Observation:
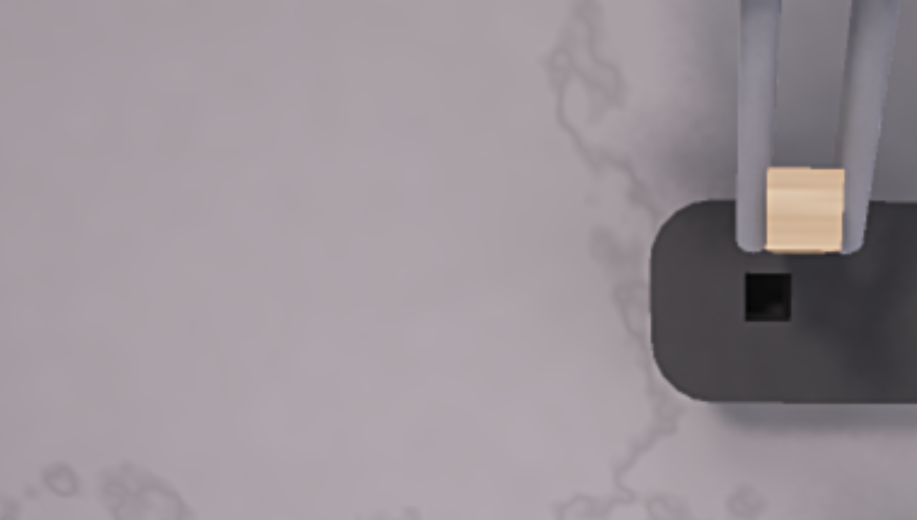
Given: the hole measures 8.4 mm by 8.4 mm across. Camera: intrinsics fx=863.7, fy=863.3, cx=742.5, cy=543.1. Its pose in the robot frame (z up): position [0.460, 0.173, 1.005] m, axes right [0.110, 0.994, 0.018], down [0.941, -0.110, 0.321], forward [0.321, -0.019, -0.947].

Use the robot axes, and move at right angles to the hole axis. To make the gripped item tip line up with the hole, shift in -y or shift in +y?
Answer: -y
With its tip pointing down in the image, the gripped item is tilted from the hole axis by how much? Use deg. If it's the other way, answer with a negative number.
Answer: 0
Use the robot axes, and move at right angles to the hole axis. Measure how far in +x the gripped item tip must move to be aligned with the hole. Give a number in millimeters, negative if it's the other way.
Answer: 10.8
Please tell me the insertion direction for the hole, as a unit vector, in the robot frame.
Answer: [0.00, 0.00, -1.00]
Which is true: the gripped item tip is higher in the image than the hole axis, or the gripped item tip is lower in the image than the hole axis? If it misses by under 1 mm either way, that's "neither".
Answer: higher
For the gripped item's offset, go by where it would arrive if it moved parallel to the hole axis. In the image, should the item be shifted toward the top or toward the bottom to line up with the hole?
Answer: Toward the bottom
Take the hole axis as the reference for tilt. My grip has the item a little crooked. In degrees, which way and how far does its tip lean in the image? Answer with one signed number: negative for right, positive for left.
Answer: -4°
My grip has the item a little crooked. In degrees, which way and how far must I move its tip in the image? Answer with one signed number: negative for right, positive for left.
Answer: 4°
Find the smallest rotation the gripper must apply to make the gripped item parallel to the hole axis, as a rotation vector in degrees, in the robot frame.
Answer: [-4, 1, 0]
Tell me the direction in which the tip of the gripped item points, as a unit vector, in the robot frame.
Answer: [0.01, 0.06, -1.00]
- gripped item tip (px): (797, 230)
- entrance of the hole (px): (768, 297)
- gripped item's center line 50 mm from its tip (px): (802, 216)
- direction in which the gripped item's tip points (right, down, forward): [0.05, -0.31, 0.95]
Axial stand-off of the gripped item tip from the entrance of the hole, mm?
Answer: Hard to tell when looking along the axis: probably 0 to 11 mm. A side view would help.
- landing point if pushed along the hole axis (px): (793, 231)
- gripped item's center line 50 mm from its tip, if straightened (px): (830, 220)
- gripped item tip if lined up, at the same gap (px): (770, 300)
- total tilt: 4°
